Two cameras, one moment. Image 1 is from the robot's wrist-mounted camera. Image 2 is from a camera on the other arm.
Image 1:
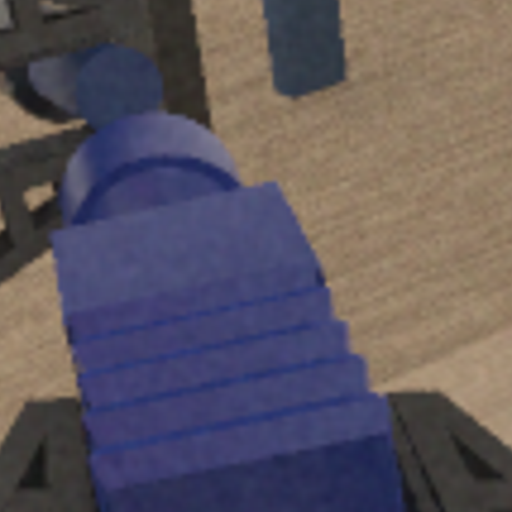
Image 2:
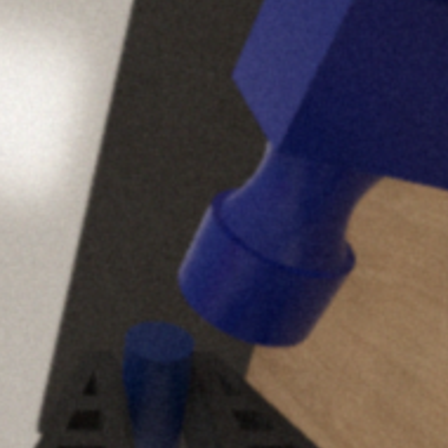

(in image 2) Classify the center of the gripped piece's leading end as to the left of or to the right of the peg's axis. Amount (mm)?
12.5 mm right

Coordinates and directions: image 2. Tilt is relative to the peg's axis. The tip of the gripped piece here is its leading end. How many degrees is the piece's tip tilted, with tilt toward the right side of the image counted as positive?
-15°

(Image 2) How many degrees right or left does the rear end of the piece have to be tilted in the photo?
15° left.

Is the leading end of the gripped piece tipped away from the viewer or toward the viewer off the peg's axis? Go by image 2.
away
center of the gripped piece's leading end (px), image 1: (149, 195)
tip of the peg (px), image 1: (119, 91)
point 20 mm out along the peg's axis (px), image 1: (149, 104)
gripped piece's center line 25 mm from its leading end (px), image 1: (176, 285)
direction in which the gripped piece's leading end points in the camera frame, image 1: [0.00, -0.41, 0.91]
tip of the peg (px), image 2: (159, 340)
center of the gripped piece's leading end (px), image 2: (244, 299)
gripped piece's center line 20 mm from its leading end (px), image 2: (300, 197)
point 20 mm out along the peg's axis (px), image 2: (171, 236)
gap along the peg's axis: 8.8 mm
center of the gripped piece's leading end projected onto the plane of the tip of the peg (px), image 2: (236, 343)
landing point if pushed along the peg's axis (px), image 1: (135, 185)

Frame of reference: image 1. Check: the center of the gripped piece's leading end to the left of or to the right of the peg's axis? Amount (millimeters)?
2.5 mm right
